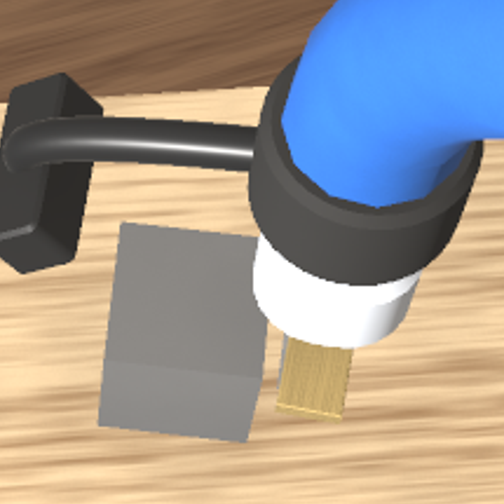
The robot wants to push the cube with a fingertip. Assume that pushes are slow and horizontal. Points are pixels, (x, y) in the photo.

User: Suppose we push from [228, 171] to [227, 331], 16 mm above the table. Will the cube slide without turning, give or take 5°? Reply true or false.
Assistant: false
